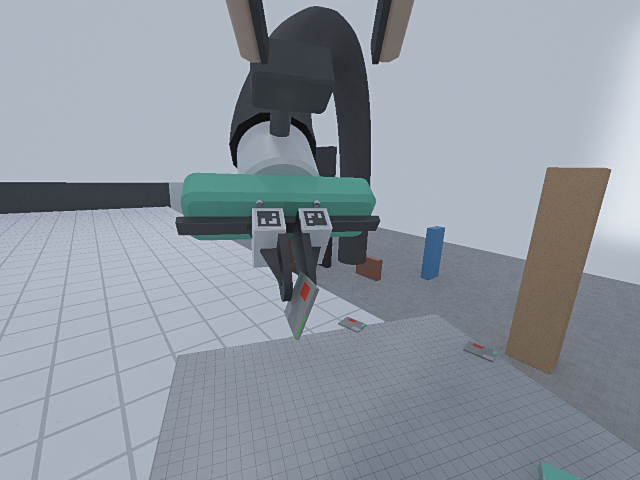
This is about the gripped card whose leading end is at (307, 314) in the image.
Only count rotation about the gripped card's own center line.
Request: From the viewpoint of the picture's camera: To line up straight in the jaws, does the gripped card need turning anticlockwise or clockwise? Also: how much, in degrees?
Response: 22 degrees anticlockwise
